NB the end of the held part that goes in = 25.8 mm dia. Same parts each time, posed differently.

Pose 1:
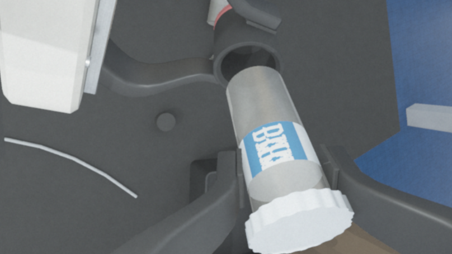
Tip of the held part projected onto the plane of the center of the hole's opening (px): [252, 65]

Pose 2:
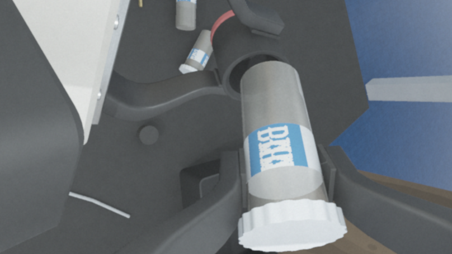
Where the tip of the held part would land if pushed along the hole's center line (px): [262, 64]

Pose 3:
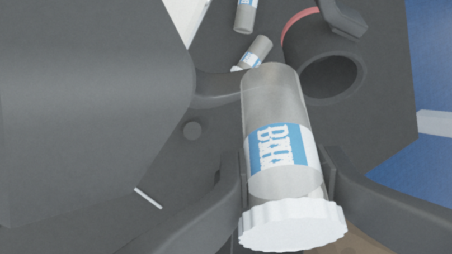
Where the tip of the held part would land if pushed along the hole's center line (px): [268, 80]
